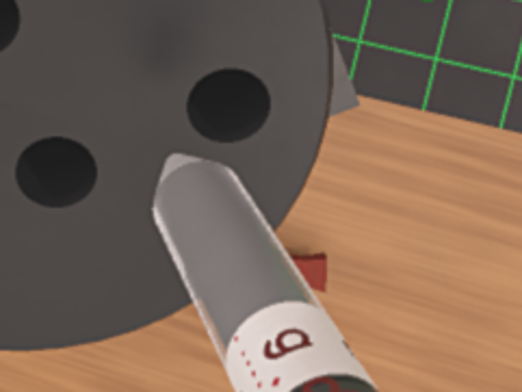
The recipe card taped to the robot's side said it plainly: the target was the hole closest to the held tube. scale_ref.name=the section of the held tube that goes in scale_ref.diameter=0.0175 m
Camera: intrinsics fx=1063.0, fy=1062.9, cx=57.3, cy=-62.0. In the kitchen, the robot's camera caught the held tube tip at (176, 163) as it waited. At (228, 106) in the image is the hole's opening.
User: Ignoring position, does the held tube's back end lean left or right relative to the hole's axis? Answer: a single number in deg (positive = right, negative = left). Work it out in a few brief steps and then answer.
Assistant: Tip at (176, 163)
50 mm back along its center line: (260, 313)
If it were straight, that would be at (209, 333)
The difference has a component of 54.4 px right
At about 6.36 px/mm, that's 54.4 / 6.36 = 8.6 mm
Its back end leans asin(8.6 / 50) = 10° that way, so its tip points left
So: 10

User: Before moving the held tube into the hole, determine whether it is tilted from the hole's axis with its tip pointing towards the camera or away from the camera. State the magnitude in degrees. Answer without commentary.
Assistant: away, 1°

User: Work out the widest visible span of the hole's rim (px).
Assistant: 85 px

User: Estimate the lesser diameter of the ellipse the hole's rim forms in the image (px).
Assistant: 74 px

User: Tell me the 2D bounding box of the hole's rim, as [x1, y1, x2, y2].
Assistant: [186, 68, 270, 143]

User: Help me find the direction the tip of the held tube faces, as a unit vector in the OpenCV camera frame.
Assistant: [-0.16, -0.27, 0.95]

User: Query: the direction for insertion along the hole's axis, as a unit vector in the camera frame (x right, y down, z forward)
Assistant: [0.00, -0.34, 0.94]

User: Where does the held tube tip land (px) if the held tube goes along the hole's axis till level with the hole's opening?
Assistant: (166, 111)

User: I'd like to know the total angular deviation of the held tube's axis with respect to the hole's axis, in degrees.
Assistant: 10°
